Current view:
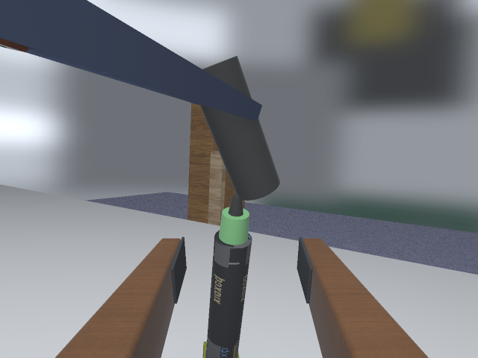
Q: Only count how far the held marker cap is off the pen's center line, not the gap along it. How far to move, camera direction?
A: 9.8 mm away from the camera.
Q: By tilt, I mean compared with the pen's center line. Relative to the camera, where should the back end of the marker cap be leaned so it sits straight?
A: Away from the camera
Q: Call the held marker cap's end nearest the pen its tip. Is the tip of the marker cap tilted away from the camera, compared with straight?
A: Yes
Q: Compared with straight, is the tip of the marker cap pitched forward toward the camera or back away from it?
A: The tip is pitched back away from the camera.
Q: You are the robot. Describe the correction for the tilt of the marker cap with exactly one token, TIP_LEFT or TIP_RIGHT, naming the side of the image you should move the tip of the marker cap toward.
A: TIP_LEFT
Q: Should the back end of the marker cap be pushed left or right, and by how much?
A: Right, 25°
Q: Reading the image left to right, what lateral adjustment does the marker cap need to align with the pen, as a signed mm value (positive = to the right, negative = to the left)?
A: -9.8 mm
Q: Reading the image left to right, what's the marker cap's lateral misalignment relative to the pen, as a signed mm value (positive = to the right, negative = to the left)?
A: +9.8 mm
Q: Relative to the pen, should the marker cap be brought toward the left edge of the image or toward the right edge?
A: It should be brought toward the left edge.
